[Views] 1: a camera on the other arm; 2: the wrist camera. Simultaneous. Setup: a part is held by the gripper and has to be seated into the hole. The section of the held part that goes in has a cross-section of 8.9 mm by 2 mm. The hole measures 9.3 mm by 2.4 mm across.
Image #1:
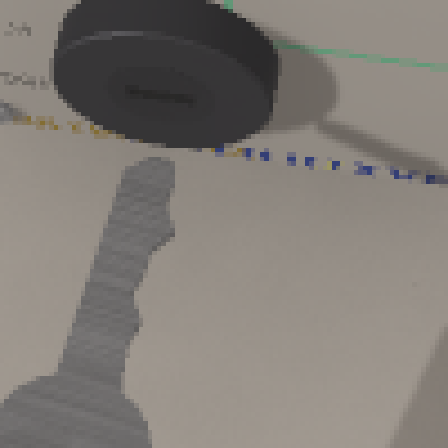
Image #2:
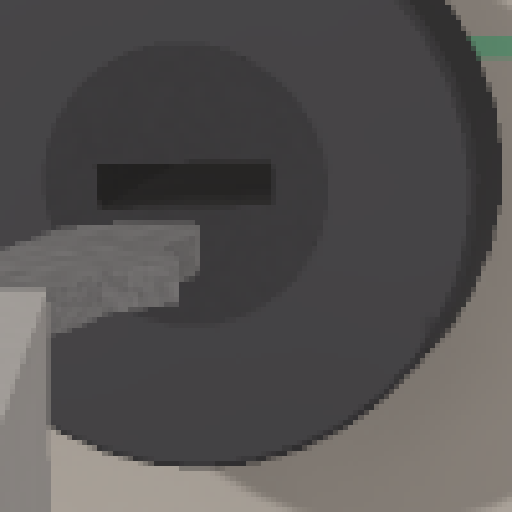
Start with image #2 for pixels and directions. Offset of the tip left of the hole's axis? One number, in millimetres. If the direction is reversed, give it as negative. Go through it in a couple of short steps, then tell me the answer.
Tip at (173, 243), hole at (185, 184)
Gap along the axis ≈ 9.1 mm
Pushed straight in, it lands at (224, 208)
Its miss has a component of 38.5 px right
Scale that way ≈ 19.05 px/mm
Offset = 38.5 / 19.05 = 2.0 mm
So: -2.0
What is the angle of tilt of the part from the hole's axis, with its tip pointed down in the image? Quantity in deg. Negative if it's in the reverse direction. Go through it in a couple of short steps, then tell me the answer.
Tip at (173, 243)
10 mm back along its center line: (89, 278)
If it were straight, that would be at (111, 285)
The difference has a component of 6.9 px up in the image
At about 21.33 px/mm, that's 6.9 / 21.33 = 0.3 mm
Its back end leans asin(0.3 / 10) = 2° that way, so its tip points down in the image
So: +2
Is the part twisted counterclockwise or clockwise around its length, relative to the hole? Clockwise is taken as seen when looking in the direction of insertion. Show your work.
Across its tip, its midline runs from (173, 263) to (174, 222)
Matched to the hole, that would run from (174, 263) to (172, 222)
So it's rolled about 3° clockwise
So: Clockwise
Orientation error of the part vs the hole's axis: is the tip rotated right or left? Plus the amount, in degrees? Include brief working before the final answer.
Tip at (173, 243)
10 mm back along its center line: (89, 278)
If it were straight, that would be at (111, 285)
The difference has a component of 21.7 px left
At about 21.41 px/mm, that's 21.7 / 21.41 = 1.0 mm
Its back end leans asin(1.0 / 10) = 6° that way, so its tip points right
So: Right, 6°
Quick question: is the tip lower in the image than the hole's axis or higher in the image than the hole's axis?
Lower
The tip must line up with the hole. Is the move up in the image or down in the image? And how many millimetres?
Up, 1.3 mm
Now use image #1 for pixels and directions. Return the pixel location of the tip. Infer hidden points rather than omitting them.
(163, 161)
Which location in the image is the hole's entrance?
(160, 95)
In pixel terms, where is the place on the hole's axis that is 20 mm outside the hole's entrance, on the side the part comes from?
(133, 228)
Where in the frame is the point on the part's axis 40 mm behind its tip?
(74, 436)
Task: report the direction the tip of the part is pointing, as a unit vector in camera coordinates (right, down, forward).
[0.24, -0.78, 0.58]
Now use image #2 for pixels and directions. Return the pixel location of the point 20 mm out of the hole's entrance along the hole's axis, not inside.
(61, 262)
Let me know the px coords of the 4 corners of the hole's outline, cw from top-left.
(96, 164), (272, 160), (275, 205), (99, 209)
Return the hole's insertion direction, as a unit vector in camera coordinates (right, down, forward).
[0.05, -0.12, 0.99]
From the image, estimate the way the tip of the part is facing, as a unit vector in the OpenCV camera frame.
[0.15, -0.09, 0.99]
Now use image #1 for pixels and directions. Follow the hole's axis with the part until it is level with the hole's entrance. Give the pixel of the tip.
(175, 102)
